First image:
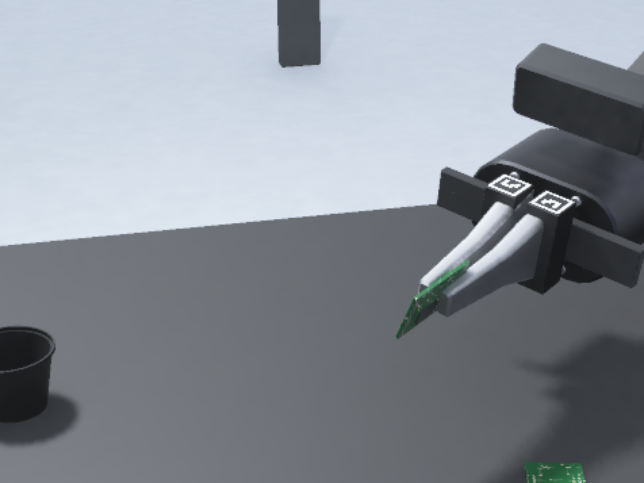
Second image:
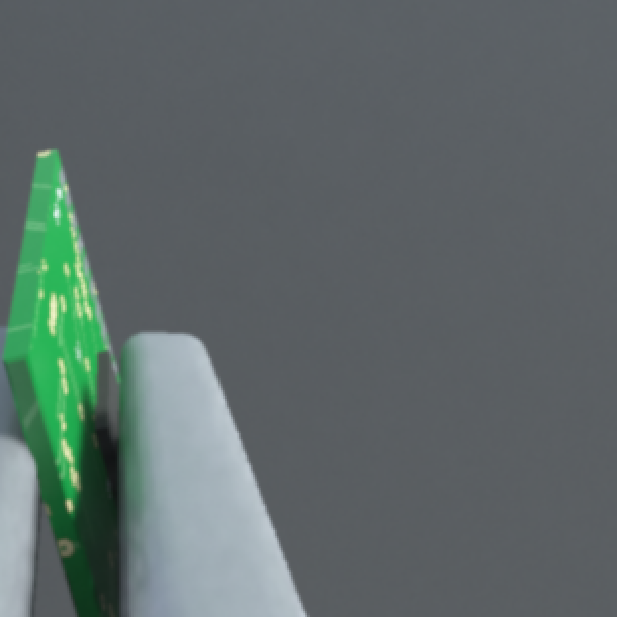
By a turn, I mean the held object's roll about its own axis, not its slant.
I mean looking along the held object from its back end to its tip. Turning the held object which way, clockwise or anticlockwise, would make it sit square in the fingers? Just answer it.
Clockwise

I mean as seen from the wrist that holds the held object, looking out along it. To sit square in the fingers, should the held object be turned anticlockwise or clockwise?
Clockwise
